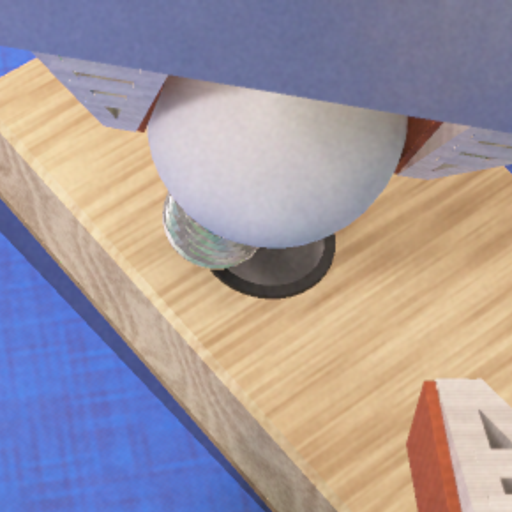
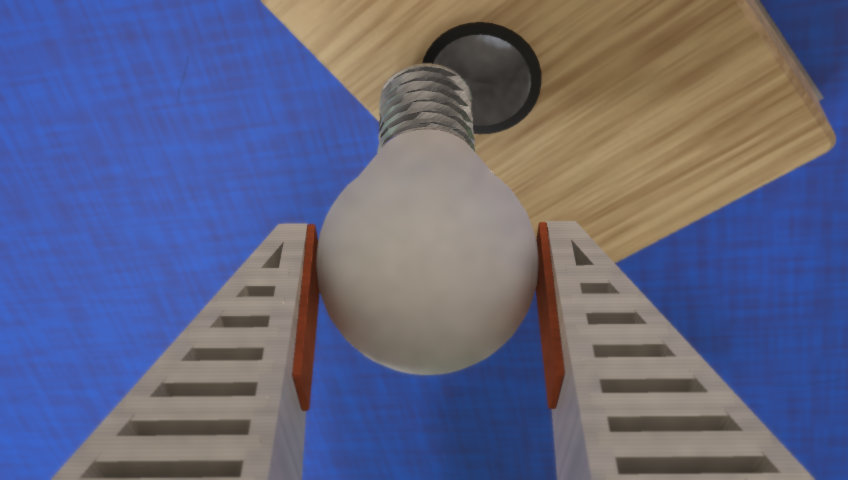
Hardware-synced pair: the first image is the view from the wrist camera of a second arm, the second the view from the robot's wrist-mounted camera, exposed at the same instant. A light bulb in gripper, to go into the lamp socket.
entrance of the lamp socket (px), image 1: (267,237)
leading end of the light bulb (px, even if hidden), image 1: (212,221)
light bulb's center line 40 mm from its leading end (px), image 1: (281,109)
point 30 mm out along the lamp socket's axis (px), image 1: (298,115)
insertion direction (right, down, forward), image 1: [-0.04, 0.46, 0.89]
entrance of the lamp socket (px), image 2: (480,81)
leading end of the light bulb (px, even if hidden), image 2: (425,96)
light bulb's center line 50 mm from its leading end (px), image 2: (427,332)
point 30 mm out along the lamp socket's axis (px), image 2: (466,172)
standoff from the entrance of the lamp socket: 4.6 mm
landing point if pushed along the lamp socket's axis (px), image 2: (428,84)
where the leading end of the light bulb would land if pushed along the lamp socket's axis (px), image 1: (209,238)
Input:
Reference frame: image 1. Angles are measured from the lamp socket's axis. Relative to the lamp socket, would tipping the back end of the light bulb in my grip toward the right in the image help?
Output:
No
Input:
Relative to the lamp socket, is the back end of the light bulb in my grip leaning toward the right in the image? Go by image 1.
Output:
Yes
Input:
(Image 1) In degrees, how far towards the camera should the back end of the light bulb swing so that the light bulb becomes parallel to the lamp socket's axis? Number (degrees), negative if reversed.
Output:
-12
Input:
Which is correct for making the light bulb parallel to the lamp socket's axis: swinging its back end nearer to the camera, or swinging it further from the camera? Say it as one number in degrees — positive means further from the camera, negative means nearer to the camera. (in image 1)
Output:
12
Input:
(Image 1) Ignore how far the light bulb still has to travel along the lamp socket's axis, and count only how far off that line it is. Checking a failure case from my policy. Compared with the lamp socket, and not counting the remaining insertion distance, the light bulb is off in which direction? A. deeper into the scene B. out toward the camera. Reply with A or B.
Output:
B
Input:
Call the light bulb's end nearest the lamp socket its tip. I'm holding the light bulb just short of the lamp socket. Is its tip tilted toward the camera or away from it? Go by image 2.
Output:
Toward the camera.
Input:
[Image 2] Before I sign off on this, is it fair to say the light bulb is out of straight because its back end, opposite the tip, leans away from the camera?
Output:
Yes
